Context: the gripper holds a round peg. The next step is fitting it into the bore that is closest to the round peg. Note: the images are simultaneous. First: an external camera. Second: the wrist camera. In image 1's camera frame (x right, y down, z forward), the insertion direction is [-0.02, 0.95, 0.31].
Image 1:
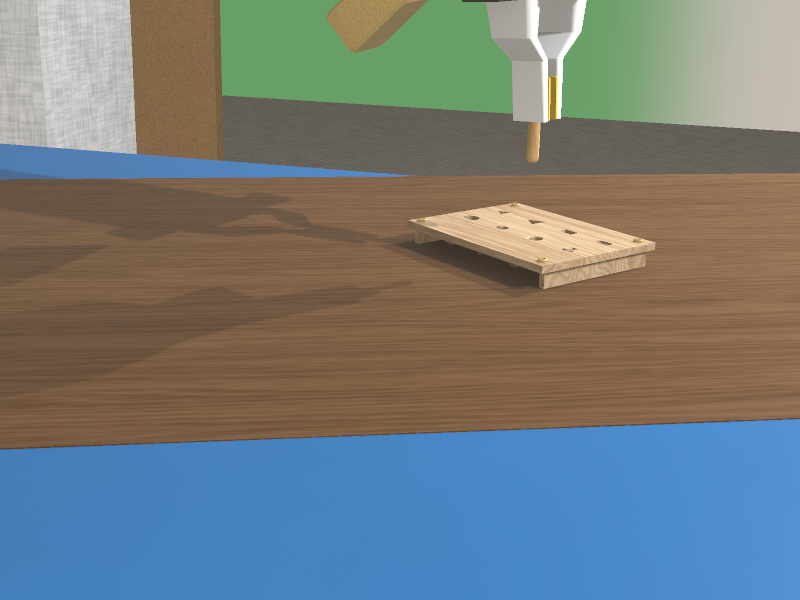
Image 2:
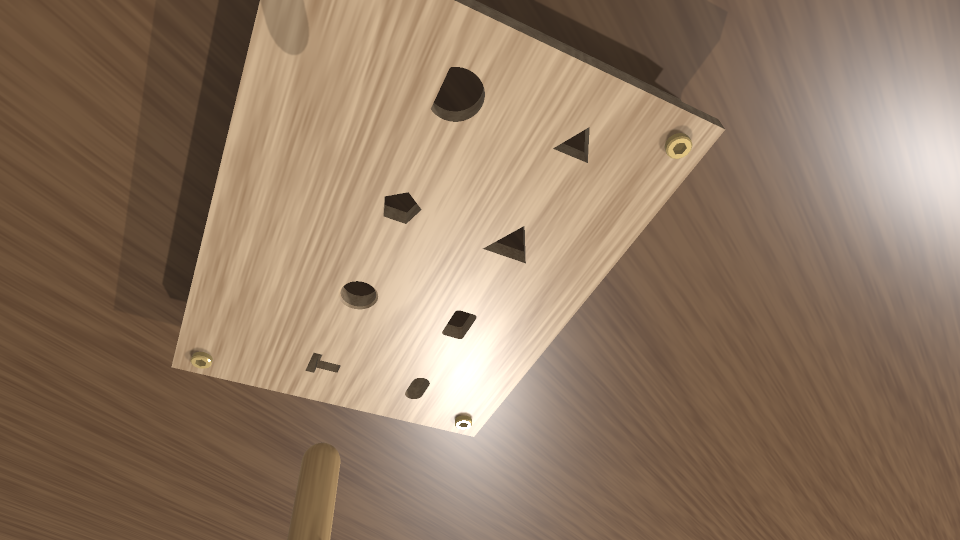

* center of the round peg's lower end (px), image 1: (532, 163)
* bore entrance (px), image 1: (535, 238)
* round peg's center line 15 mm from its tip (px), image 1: (534, 130)
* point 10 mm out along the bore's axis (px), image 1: (536, 217)
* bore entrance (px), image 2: (358, 295)
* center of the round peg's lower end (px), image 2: (323, 445)
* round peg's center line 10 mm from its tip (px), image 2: (313, 509)
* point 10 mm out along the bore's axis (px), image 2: (353, 333)
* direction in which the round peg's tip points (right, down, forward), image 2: [-0.05, -0.67, 0.74]
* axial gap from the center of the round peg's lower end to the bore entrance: 35.5 mm
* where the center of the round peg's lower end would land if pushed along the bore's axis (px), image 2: (349, 284)
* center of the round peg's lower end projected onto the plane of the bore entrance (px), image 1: (527, 238)
